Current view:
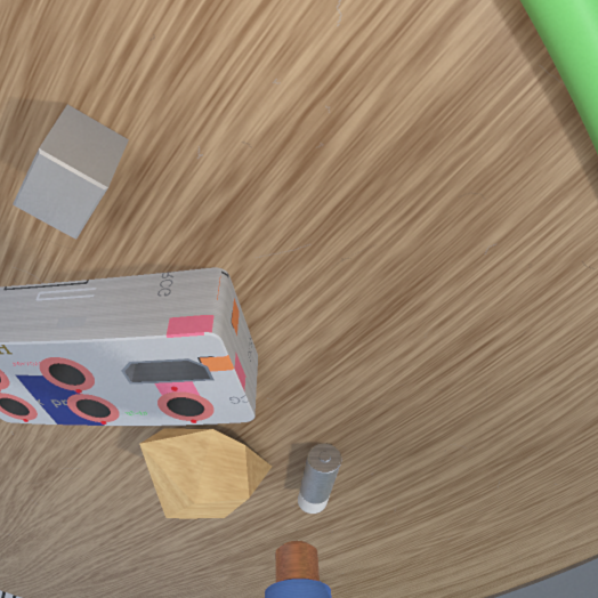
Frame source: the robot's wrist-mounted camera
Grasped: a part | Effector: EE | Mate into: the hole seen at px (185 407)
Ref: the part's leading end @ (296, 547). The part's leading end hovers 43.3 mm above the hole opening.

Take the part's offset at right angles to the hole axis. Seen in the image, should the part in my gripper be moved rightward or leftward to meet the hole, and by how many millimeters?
Leftward, 33.8 mm
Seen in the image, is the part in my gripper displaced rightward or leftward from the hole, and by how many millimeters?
Rightward, 33.8 mm
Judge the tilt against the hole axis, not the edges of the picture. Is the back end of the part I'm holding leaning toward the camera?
Yes.
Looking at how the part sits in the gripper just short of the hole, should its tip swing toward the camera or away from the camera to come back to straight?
Its tip should swing 13° toward the camera.
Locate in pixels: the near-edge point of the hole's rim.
(184, 397)
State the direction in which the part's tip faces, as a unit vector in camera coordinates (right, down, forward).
[-0.02, -0.41, 0.91]
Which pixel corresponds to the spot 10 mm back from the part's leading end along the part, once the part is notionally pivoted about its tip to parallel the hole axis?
(296, 582)
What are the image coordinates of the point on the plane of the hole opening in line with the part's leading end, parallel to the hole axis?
(296, 413)
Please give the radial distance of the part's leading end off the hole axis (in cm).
3.38
